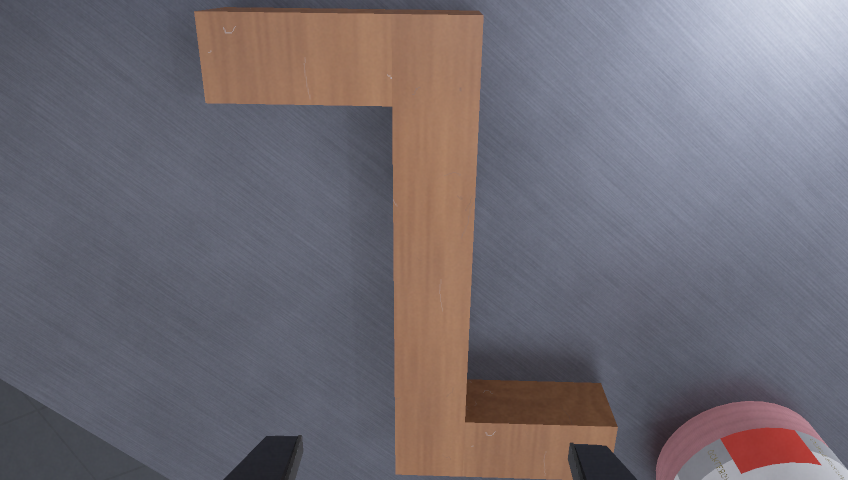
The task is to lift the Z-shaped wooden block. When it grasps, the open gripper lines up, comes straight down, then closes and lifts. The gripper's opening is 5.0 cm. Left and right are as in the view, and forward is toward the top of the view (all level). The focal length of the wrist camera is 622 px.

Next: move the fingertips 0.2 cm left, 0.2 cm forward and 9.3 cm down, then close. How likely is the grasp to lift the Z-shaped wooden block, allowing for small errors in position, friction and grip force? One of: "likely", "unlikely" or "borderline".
likely

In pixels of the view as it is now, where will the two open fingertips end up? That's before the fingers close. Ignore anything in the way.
(355, 241) and (509, 244)
